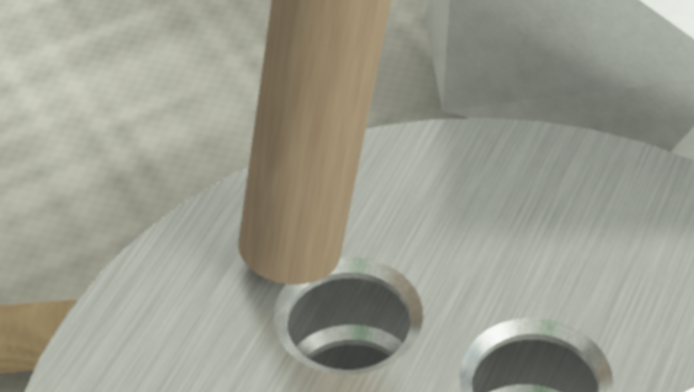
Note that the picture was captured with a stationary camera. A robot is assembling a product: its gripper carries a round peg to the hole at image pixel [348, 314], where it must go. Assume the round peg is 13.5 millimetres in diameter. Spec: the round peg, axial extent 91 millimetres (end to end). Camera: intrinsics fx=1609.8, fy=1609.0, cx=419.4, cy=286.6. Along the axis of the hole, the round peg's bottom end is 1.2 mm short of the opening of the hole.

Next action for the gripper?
Tilt the round peg's tail end 10° left and 7° toward the camera, pivoting on its tip. Shift the round peg 7.4 mm right and 9.1 mm toward the camera. Then slide it straight in.
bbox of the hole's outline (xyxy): [286, 266, 410, 364]
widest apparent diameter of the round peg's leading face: 79 px
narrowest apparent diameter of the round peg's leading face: 53 px
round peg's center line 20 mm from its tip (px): (307, 139)
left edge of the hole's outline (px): (286, 317)
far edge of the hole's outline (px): (345, 266)
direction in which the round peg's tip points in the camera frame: [-0.18, 0.71, 0.68]
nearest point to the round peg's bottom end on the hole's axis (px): (348, 308)
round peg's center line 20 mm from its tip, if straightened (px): (279, 151)
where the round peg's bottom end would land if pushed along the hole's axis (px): (288, 263)
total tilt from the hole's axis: 12°
